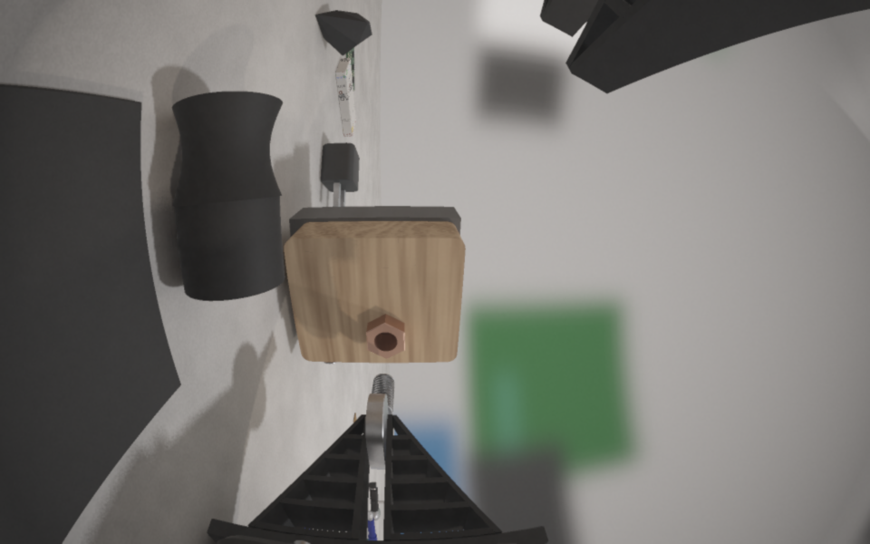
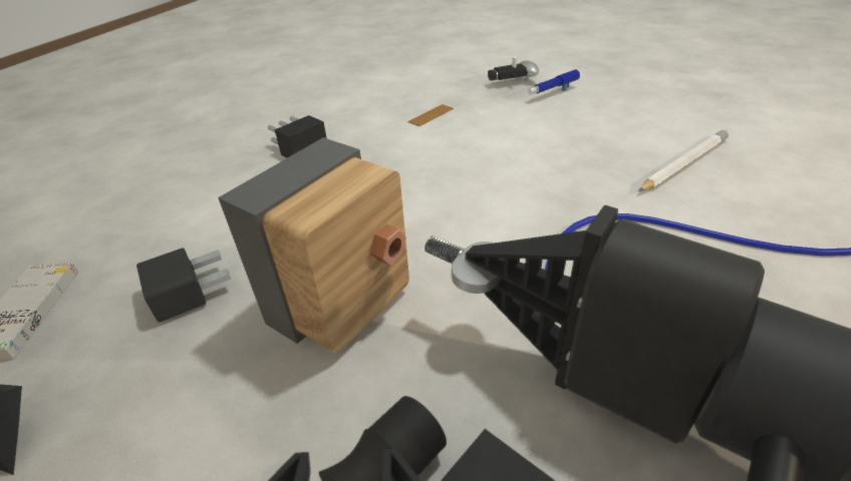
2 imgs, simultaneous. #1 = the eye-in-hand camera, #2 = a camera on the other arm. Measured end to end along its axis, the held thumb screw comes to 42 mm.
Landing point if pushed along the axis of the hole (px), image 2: (410, 235)
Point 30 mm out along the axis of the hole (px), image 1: (382, 385)
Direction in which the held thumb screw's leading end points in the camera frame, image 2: [-0.82, -0.36, 0.45]
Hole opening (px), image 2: (395, 247)
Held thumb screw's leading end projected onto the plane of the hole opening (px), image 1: (385, 364)
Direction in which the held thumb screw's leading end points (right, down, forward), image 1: [-0.04, -0.40, 0.92]
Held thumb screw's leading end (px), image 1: (384, 381)
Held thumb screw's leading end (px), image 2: (429, 243)
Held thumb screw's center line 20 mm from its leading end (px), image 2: (462, 258)
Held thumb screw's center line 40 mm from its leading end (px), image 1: (376, 451)
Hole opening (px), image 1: (385, 341)
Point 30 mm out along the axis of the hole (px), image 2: (443, 268)
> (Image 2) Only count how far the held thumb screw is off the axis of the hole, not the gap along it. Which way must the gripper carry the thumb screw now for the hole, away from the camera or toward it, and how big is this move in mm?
Toward the camera, 9 mm.
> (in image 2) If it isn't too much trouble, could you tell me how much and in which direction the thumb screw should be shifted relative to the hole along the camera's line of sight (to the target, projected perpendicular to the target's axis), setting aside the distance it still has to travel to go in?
9 mm toward the camera
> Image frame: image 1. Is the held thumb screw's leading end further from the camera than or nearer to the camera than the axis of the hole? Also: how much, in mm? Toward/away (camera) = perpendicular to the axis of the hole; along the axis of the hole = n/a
Further, 13 mm
